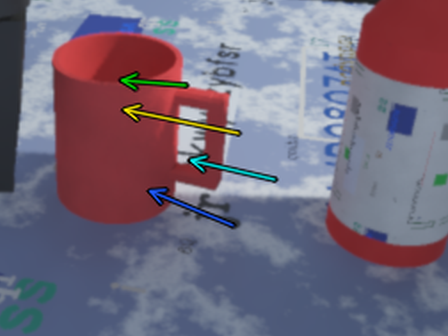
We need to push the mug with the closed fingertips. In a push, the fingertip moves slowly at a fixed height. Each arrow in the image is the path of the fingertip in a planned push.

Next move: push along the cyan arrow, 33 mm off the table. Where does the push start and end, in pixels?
From (275, 179) to (191, 160)

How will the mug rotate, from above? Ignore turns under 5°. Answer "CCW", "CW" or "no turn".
no turn
